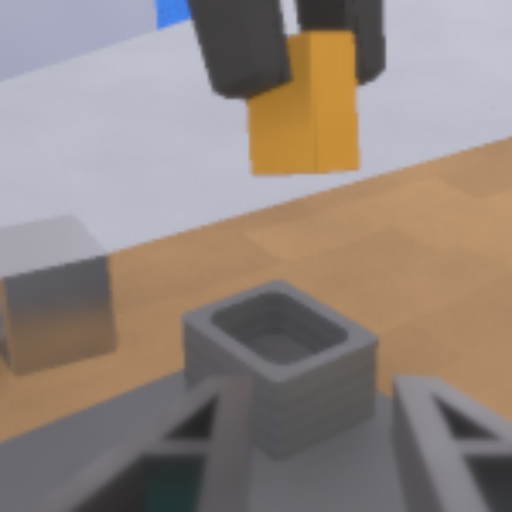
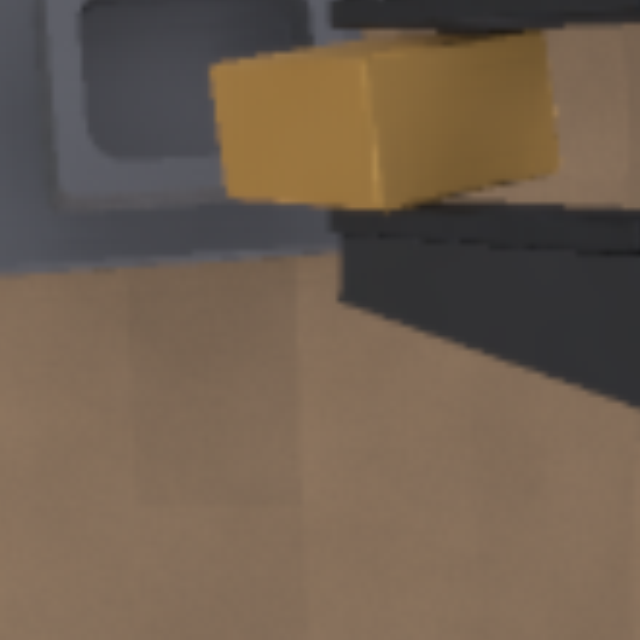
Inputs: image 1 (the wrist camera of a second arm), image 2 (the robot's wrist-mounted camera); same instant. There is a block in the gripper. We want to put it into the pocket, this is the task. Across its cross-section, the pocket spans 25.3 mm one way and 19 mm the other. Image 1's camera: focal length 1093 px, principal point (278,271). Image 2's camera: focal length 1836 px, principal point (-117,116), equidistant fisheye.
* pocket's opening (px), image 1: (278,326)
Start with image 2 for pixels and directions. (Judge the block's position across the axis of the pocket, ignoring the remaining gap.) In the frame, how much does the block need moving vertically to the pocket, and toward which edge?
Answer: 9.9 mm, toward the top edge
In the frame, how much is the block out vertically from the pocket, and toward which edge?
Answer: 9.9 mm, toward the bottom edge
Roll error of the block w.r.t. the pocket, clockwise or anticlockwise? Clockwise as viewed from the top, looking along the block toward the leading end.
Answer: anticlockwise
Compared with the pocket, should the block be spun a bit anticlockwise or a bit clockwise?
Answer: clockwise
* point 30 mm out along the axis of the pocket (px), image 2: (252,4)
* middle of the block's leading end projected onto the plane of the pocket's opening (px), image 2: (247,159)
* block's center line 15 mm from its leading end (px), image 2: (395,116)
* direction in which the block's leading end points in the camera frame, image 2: [-0.30, 0.00, 0.95]
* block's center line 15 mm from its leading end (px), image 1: (300,93)
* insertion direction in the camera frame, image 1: [0.01, 0.89, 0.46]
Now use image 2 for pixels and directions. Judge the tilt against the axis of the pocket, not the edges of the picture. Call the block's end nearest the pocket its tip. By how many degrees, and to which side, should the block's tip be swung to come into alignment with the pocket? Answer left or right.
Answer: 18 degrees, right
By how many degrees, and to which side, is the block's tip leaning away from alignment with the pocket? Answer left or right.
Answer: 18 degrees, left
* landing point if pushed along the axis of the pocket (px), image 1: (304,302)
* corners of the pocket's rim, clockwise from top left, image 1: (200,316), (276,288), (357,336), (279,370)
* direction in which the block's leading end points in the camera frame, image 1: [0.06, 0.99, 0.12]
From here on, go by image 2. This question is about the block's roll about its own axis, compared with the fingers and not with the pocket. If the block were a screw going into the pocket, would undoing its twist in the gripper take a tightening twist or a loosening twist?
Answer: It would take a tightening twist of 9 degrees.
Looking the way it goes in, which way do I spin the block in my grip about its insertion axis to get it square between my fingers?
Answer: Clockwise
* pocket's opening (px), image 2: (200,67)
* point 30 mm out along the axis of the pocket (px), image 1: (276,183)
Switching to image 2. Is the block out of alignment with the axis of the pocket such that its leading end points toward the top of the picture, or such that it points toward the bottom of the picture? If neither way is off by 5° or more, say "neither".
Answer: up
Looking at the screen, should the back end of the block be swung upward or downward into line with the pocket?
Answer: upward
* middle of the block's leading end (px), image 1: (305,173)
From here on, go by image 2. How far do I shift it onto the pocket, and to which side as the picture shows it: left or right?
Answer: 4.8 mm to the left
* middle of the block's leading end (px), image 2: (304,116)
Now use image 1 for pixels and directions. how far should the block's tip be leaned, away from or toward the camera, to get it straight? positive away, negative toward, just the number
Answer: +20°
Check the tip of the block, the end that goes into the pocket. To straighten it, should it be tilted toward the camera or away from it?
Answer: Away from it
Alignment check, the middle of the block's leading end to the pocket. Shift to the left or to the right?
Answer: left
